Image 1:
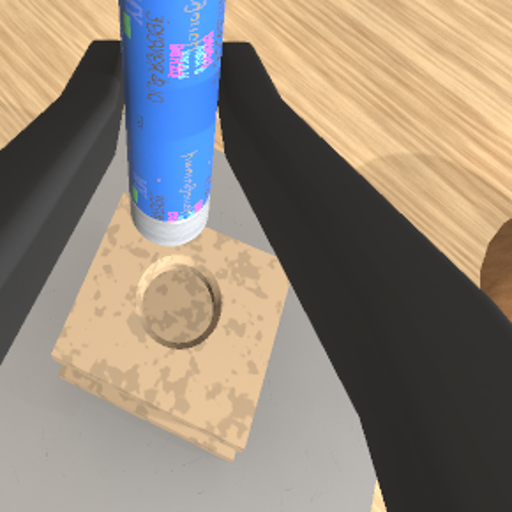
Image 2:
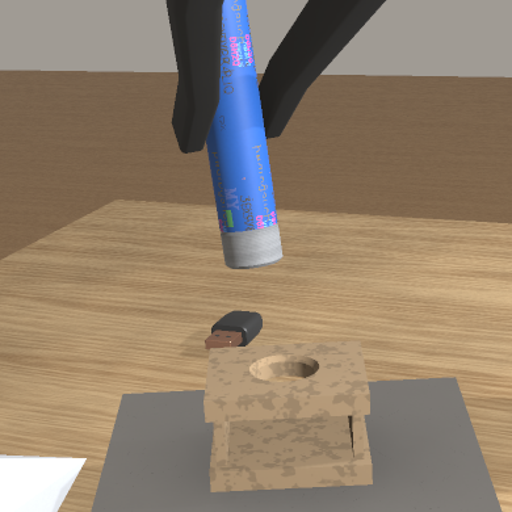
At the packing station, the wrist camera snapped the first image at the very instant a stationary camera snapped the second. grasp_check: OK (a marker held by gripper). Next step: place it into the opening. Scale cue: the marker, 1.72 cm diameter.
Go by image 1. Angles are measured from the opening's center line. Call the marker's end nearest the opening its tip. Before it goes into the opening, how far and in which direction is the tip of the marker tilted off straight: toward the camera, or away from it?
8° toward the camera
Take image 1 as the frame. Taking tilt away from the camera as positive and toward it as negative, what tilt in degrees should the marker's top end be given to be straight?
-8°
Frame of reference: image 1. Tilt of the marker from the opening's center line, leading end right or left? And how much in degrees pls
3 deg right
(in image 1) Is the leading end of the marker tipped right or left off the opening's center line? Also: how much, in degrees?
3 deg right
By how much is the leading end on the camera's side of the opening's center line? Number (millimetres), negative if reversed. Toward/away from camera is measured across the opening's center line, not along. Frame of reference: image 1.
-10
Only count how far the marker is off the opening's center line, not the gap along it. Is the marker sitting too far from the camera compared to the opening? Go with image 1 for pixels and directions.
Yes
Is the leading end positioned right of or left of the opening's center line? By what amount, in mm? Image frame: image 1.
5 mm left
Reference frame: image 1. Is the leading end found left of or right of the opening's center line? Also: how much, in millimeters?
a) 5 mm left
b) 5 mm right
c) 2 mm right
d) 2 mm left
a
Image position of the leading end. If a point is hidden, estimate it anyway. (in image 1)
(169,210)
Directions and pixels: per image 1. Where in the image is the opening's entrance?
(178,300)
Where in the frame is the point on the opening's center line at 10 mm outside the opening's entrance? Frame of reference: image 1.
(180,288)
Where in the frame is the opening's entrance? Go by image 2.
(284,367)
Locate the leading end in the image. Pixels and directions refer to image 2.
(254,263)
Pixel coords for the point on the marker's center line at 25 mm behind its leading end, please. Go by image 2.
(241,179)
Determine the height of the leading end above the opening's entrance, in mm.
30
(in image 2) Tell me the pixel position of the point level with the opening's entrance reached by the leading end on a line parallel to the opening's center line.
(260,358)
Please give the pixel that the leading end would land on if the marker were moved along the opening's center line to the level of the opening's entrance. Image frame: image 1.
(164,253)
